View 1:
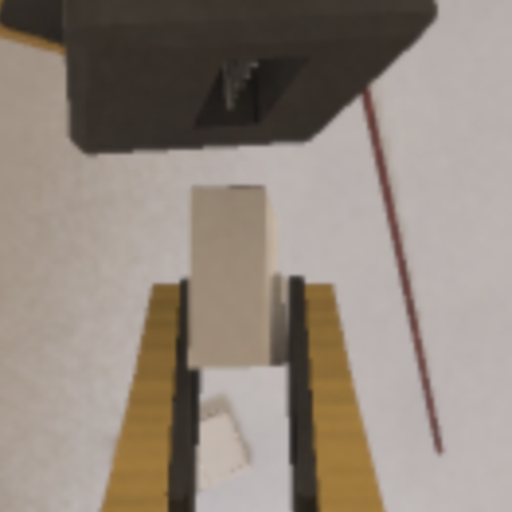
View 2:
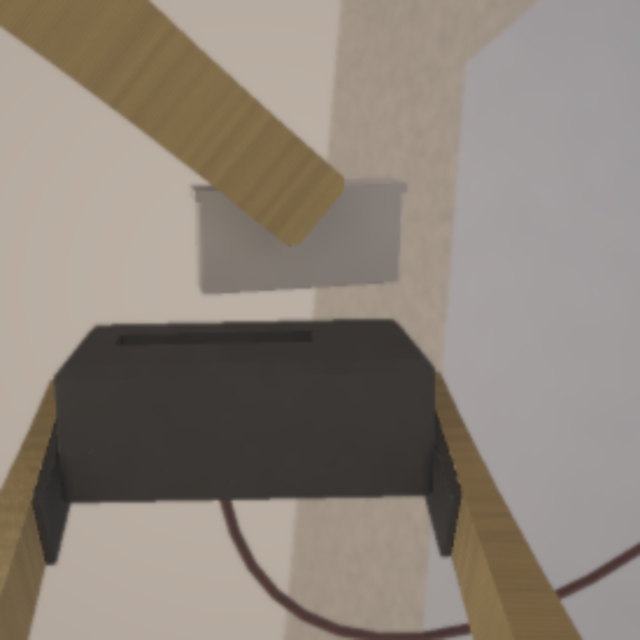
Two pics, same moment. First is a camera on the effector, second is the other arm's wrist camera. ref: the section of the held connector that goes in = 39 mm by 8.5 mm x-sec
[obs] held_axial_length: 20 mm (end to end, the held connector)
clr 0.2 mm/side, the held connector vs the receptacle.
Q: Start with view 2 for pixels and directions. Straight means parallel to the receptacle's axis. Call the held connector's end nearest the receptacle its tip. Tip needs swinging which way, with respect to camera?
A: Toward the camera.

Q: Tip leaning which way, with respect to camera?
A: Away from the camera.

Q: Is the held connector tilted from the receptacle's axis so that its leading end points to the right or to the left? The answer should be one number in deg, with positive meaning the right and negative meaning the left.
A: 0

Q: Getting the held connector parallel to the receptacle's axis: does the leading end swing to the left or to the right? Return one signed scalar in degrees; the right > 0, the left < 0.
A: 0

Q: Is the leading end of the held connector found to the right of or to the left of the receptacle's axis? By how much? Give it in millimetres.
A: 16.4 mm right

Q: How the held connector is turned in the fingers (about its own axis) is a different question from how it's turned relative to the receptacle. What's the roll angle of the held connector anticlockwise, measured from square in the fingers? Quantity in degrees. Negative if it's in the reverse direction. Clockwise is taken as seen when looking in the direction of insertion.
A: +3

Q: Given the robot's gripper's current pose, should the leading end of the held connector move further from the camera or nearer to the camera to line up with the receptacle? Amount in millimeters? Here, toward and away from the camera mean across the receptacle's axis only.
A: 0.6 mm nearer

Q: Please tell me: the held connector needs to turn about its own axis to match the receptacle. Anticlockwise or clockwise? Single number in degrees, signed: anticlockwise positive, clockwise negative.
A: -10

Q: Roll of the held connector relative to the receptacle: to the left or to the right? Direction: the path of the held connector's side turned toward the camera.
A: Right

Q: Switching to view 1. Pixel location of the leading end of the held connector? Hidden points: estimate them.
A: [238, 205]

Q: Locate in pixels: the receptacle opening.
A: [244, 96]

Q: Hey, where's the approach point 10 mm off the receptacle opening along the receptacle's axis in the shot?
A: [251, 184]

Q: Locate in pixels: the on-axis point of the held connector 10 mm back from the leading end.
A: [239, 286]

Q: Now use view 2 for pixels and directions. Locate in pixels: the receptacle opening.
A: [216, 337]

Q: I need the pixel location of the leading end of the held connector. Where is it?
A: [298, 283]

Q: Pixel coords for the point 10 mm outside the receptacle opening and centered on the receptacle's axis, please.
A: [214, 288]

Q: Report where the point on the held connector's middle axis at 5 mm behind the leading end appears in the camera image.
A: [298, 258]

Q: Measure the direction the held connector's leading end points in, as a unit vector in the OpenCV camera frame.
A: [0.02, 0.97, 0.25]

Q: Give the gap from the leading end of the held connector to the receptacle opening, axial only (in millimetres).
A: 10.5

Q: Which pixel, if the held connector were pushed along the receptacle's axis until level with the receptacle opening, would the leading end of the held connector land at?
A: [298, 335]

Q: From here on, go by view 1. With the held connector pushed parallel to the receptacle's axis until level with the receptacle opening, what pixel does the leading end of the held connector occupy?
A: [232, 121]

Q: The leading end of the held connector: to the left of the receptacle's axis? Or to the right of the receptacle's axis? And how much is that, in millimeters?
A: 1.7 mm left
